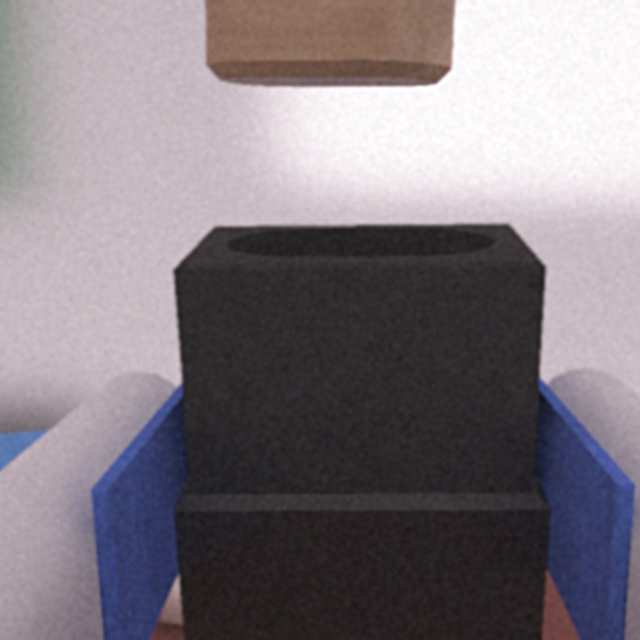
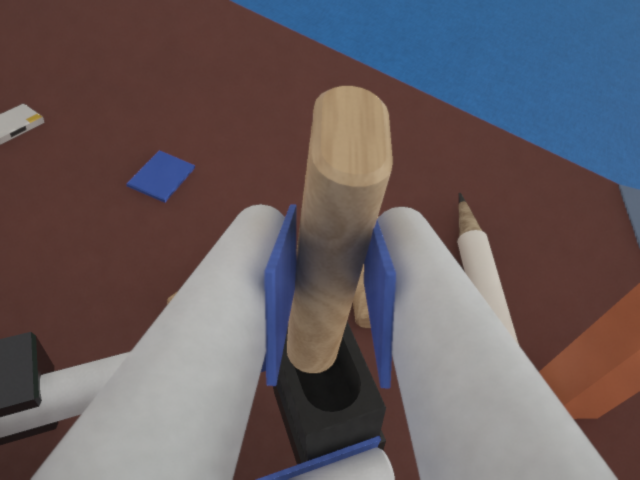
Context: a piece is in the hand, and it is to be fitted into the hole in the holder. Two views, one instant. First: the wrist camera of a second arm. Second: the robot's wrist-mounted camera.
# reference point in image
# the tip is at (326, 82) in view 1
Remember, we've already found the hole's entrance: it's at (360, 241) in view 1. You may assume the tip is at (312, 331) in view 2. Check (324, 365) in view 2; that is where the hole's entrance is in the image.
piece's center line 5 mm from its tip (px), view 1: (327, 22)
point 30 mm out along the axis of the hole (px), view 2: (324, 305)
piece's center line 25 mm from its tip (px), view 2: (323, 274)
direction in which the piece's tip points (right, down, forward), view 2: [-0.11, 0.61, 0.78]
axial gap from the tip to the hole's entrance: 14 mm
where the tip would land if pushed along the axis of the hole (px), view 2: (313, 358)
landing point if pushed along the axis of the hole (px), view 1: (329, 245)
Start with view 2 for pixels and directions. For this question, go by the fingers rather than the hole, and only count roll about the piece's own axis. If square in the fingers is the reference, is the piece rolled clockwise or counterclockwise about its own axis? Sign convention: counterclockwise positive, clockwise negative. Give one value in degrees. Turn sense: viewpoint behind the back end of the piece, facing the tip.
0
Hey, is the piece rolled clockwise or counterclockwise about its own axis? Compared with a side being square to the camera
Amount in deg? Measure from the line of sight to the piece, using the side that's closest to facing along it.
8° counterclockwise
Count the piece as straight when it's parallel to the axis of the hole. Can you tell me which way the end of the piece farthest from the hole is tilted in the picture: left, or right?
Right
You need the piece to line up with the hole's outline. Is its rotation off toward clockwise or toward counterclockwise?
It's off toward clockwise.
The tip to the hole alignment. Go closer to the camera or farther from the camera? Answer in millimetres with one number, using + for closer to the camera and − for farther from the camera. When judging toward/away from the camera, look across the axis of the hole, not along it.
2
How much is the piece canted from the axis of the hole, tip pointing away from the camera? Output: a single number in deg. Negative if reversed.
0
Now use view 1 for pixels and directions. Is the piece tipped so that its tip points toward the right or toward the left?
Its tip points toward the left.
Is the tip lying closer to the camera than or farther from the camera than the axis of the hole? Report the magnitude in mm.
2 mm closer
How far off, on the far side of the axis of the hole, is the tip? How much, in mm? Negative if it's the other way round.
-2
